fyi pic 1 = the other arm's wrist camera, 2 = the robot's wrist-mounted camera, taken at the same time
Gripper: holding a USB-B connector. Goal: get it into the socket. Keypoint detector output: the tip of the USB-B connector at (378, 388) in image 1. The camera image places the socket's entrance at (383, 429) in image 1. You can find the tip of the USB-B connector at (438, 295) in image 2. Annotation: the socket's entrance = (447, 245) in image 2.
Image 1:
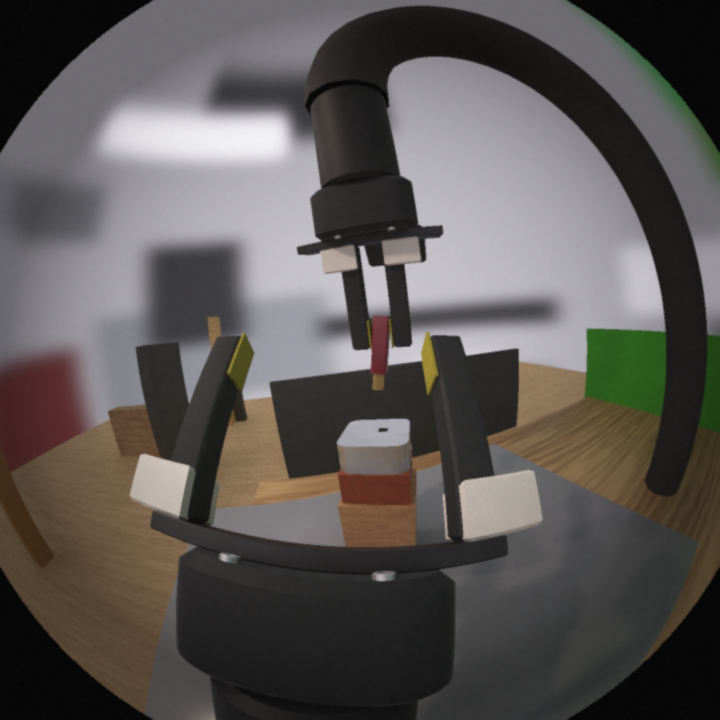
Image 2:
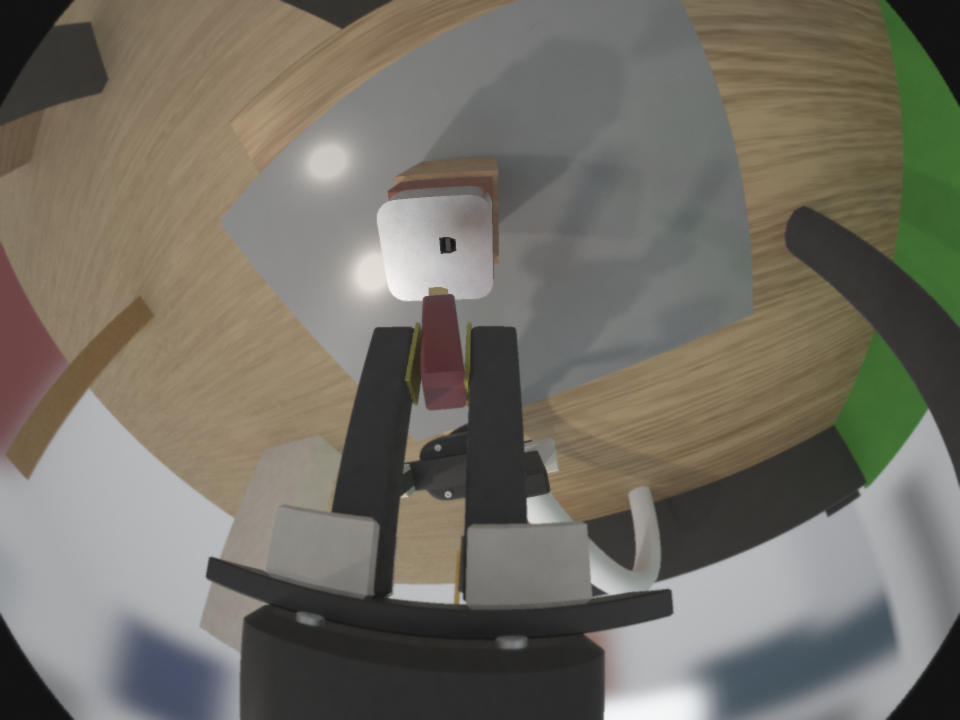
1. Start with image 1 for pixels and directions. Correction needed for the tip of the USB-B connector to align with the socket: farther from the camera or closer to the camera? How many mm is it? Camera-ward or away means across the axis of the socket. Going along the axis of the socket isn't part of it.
farther, 7.4 mm

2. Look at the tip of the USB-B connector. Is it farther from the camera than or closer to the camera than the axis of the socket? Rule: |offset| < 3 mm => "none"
closer

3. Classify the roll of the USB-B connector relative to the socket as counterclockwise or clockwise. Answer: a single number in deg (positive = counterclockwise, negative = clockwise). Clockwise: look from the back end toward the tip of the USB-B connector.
-1

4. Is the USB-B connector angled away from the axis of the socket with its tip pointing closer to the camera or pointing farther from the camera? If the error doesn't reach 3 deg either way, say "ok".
ok

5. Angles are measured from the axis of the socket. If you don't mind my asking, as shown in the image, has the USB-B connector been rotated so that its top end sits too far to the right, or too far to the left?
Its top end sits 9° too far to the right.

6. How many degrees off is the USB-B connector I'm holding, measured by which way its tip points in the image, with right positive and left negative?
-9°
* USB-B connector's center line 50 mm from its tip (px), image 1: (382, 320)
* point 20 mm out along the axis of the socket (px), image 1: (381, 406)
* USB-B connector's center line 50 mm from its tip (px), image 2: (443, 383)
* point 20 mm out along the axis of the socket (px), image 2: (442, 261)
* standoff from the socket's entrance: 36.6 mm
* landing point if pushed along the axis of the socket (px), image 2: (448, 259)
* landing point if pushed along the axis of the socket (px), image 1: (382, 433)

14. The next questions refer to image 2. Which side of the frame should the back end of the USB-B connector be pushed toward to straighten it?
Left

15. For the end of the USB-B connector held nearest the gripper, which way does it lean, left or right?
right

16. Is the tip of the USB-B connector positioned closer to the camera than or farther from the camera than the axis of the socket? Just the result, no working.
farther

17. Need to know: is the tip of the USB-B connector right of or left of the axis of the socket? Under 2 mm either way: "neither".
right

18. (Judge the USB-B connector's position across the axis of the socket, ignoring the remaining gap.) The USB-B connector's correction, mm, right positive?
-2.5 mm
